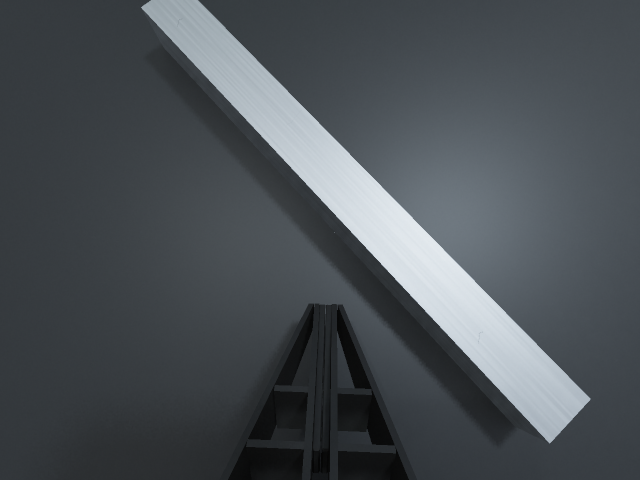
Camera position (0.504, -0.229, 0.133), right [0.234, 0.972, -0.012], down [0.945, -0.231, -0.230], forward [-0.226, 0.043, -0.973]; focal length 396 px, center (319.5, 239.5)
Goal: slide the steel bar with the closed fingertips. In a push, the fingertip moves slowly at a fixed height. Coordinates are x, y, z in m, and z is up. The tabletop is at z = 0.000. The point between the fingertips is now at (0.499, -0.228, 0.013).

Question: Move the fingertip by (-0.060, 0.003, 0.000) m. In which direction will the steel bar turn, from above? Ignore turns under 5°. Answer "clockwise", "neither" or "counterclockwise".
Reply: clockwise

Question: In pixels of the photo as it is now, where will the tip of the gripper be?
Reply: (291, 134)

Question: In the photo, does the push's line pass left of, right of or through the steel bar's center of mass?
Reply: Left of it

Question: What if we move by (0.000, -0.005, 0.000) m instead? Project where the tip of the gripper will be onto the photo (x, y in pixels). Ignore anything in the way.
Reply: (307, 320)
